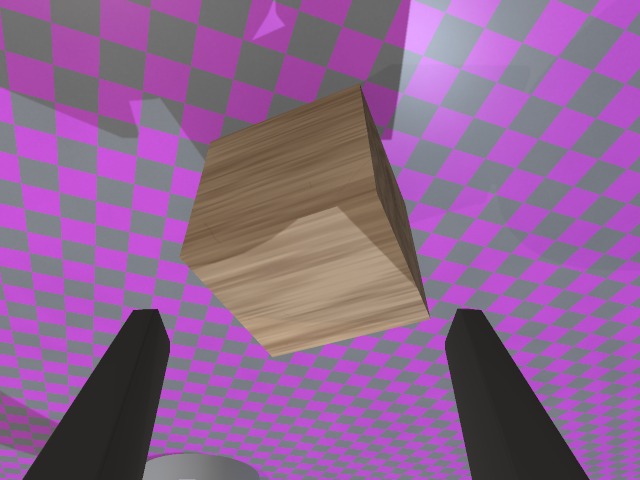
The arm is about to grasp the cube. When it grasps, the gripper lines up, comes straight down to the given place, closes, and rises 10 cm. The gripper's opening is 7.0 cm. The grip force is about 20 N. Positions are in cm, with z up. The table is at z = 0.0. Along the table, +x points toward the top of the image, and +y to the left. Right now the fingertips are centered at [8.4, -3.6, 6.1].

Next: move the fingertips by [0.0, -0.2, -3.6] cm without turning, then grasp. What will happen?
It's held firmly, and lifts cleanly.

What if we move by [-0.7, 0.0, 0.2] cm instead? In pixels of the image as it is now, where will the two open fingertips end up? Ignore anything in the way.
[169, 347] and [446, 347]

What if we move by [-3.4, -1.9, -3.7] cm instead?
[266, 291] and [464, 291]
